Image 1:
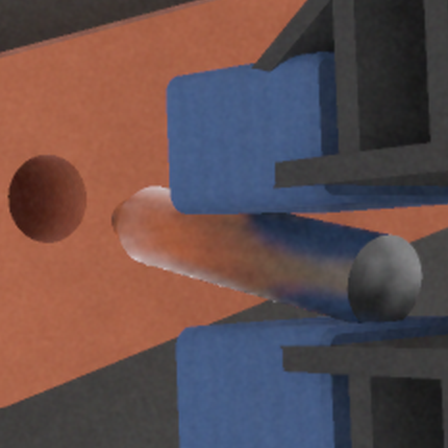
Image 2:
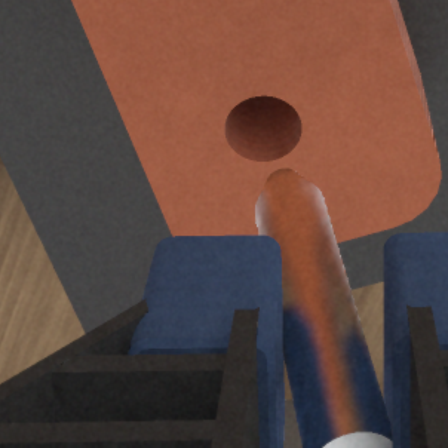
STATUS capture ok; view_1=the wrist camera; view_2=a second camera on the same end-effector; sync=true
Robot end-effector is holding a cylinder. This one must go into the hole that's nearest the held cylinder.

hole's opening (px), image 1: (48, 198)
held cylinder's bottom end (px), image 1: (128, 219)
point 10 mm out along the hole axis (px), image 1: (104, 196)
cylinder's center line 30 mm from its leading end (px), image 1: (351, 274)
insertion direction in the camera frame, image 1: [-0.56, 0.01, 0.83]
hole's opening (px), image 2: (263, 129)
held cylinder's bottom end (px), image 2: (283, 183)
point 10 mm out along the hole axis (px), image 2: (263, 187)
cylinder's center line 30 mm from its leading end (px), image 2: (344, 427)
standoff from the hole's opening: 11.5 mm
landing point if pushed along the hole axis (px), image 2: (281, 116)
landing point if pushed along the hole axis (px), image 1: (62, 220)
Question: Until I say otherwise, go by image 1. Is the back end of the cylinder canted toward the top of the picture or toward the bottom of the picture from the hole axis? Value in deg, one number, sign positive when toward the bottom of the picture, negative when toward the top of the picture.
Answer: 8
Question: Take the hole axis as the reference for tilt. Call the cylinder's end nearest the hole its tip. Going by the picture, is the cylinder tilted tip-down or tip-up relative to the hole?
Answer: tip-up
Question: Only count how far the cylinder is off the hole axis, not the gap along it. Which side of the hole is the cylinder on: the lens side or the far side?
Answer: the far side
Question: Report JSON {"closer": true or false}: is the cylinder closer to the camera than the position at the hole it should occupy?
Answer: {"closer": false}
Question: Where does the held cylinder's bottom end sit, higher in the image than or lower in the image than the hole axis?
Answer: lower
